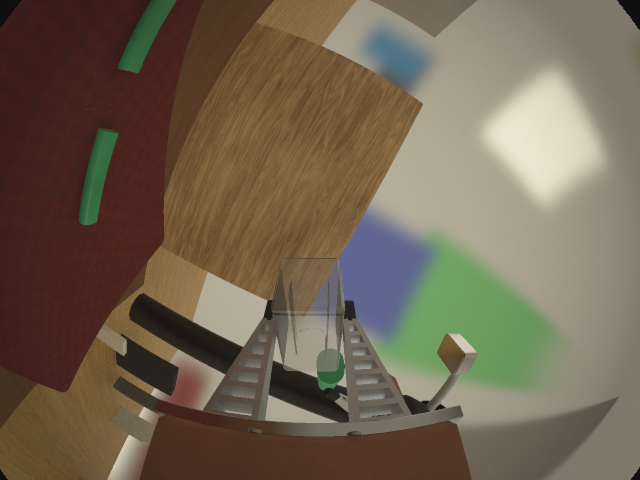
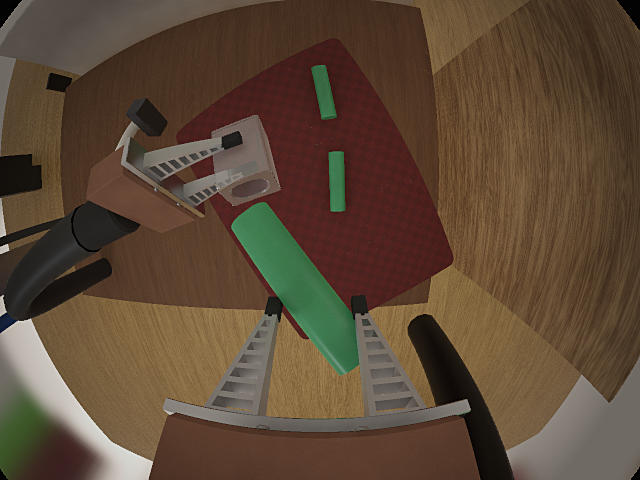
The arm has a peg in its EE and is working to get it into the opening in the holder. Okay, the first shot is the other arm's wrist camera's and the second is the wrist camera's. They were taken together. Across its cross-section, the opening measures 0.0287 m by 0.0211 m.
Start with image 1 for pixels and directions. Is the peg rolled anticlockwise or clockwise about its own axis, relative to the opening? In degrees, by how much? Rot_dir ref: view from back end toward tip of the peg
clockwise, 3°
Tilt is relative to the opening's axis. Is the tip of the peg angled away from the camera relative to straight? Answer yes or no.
no
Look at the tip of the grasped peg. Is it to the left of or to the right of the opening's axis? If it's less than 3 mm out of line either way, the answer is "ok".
right
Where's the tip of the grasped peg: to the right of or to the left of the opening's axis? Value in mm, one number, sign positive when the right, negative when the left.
13.7
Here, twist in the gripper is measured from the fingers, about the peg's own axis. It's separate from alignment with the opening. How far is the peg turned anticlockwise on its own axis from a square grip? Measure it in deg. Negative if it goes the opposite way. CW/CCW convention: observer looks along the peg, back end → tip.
1
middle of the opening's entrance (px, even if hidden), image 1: [311, 345]
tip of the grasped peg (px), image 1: [330, 365]
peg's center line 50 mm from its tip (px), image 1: [328, 373]
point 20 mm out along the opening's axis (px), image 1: [312, 360]
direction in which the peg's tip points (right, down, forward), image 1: [0.00, -0.60, -0.80]
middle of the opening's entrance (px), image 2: [250, 189]
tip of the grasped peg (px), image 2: [249, 217]
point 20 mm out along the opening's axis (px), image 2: [255, 213]
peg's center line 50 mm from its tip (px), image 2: [295, 279]
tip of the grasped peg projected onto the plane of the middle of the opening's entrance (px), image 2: [243, 181]
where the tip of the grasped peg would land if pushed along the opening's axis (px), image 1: [331, 345]
